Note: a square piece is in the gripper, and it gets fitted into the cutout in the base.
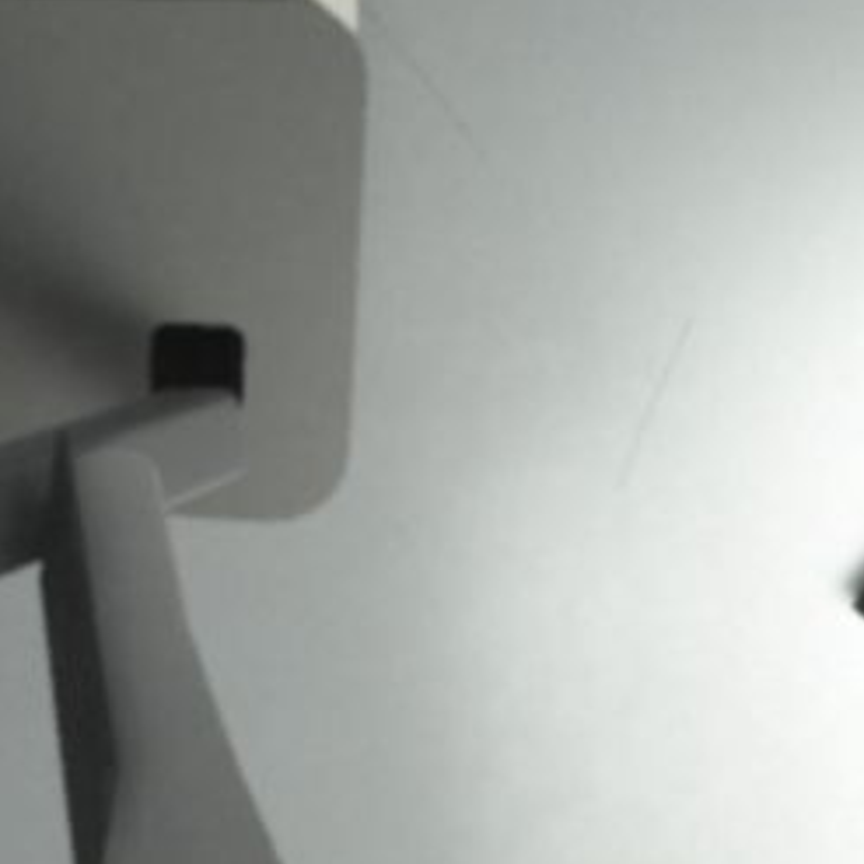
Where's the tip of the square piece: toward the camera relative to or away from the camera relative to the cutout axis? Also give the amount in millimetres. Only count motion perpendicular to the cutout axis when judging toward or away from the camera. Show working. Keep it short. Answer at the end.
Leading end at (199, 433), cutout at (196, 368)
Gap along the axis ≈ 7.9 mm
Pushed straight in, it lands at (197, 410)
Its miss has a component of 41.9 px away from the camera
Scale that way ≈ 9.23 px/mm
Offset = 41.9 / 9.23 = 4.5 mm
Answer: away, 4.5 mm
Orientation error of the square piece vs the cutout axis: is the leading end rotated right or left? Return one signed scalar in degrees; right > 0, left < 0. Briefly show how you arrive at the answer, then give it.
Leading end at (199, 433)
30 mm back along its center line: (42, 492)
If it were straight, that would be at (210, 546)
The difference has a component of 163.2 px left
At about 11.77 px/mm, that's 163.2 / 11.77 = 13.9 mm
Its back end leans asin(13.9 / 30) = 28° that way, so its leading end points right
Answer: +28
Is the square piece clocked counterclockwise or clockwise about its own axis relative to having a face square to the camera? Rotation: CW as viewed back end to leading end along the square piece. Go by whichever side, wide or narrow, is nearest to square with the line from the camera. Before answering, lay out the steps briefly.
Across its leading end, its midline runs from (192, 389) to (206, 478)
Square to the camera, that would run from (181, 391) to (217, 476)
So it's rolled about 16° clockwise
Answer: clockwise
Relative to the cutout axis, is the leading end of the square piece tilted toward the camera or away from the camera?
away
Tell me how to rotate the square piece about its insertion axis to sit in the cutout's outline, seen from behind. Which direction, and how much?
Clockwise, 13 degrees
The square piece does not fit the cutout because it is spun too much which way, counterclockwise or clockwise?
counterclockwise
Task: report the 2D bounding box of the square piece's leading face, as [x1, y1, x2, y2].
[152, 386, 247, 479]
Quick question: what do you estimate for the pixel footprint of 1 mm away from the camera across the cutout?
9.3
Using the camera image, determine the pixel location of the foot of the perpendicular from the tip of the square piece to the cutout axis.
(199, 390)
